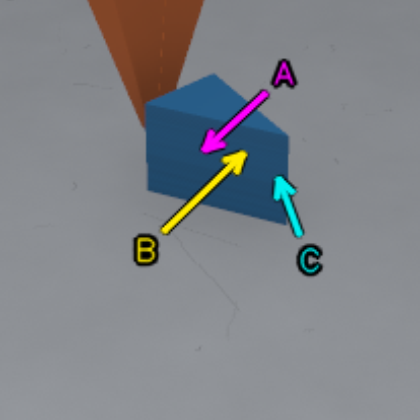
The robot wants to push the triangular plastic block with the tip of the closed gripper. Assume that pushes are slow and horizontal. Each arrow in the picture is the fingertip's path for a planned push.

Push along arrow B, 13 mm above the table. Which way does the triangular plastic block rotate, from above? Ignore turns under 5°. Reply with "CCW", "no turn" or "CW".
CCW
